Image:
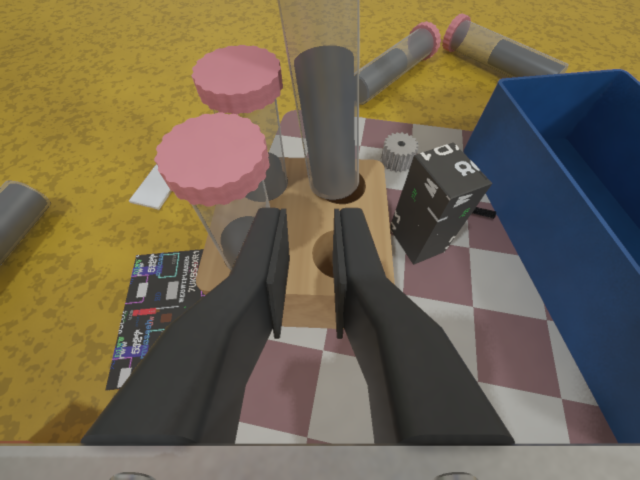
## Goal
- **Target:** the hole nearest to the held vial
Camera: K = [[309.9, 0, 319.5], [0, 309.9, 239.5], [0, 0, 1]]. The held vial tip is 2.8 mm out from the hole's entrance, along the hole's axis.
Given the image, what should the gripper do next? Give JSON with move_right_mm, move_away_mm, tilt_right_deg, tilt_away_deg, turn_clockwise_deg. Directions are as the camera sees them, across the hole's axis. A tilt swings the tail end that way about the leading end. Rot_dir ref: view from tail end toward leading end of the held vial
{"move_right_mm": 4.1, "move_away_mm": 1.0, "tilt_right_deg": 6, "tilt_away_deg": -4, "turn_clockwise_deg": 0}

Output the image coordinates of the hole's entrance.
(341,184)

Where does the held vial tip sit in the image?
(334,182)

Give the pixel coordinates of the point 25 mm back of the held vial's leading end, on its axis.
(330,146)

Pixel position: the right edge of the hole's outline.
(365,186)

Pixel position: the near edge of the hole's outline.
(339,204)

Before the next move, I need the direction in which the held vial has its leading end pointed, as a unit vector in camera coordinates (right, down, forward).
[0.10, 0.58, 0.81]

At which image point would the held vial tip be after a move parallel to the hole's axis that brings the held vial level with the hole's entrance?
(333,185)

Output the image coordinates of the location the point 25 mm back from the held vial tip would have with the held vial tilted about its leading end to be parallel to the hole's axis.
(335,148)
